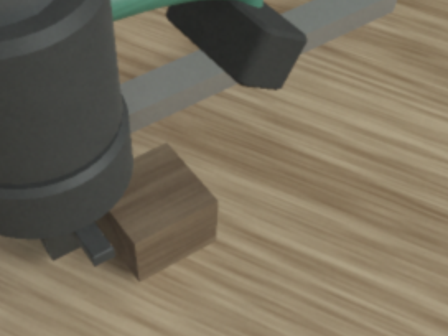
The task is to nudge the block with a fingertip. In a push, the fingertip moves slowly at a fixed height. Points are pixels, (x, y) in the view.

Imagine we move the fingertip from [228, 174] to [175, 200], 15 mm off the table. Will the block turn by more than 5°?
No

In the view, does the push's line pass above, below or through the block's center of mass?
Through it
